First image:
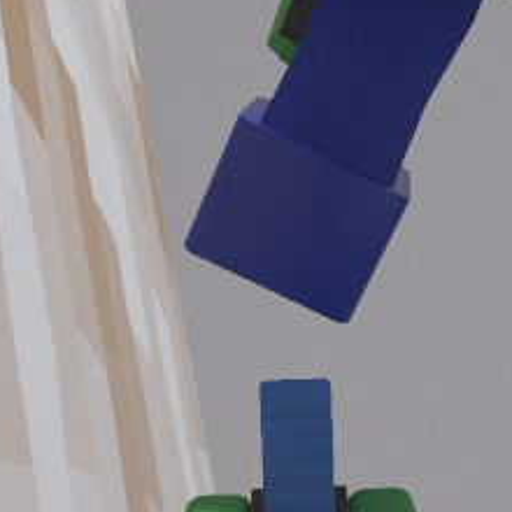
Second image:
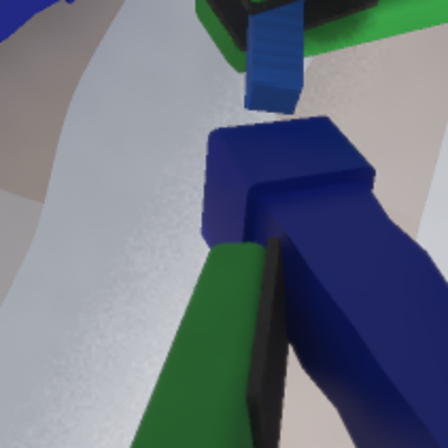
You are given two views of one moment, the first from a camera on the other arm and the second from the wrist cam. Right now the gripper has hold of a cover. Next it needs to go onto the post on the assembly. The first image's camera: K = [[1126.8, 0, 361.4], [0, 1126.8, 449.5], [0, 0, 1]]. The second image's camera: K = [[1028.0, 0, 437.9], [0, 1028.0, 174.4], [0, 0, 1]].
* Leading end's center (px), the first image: (274, 267)
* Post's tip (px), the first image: (294, 379)
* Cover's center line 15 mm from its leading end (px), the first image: (340, 123)
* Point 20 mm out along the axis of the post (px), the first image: (287, 171)
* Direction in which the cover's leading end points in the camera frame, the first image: [-0.43, 0.82, 0.36]
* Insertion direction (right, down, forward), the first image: [0.03, 1.00, 0.06]
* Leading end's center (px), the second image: (265, 176)
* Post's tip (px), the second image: (273, 100)
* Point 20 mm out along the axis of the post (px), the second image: (269, 233)
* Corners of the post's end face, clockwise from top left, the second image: (254, 84), (299, 90), (291, 115), (247, 109)
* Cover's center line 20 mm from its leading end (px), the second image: (332, 266)
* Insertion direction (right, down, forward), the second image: [-0.06, -0.86, 0.51]
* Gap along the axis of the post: 1.10 cm
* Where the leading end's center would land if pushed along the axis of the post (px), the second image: (267, 106)
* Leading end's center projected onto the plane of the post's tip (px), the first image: (278, 380)
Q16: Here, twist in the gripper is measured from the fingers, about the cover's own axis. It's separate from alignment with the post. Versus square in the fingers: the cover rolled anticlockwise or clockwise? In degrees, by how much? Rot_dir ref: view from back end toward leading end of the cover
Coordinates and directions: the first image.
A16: 12° clockwise
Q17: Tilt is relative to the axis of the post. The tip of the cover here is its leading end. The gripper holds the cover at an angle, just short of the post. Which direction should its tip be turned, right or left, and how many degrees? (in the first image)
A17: Right, 26 degrees
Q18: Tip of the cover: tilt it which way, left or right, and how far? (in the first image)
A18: 26° to the right
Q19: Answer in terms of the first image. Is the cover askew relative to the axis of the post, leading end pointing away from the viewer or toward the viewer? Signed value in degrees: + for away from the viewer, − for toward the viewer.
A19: 23
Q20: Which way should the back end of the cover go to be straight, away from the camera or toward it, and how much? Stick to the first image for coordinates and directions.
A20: Away from the camera, 23 degrees.
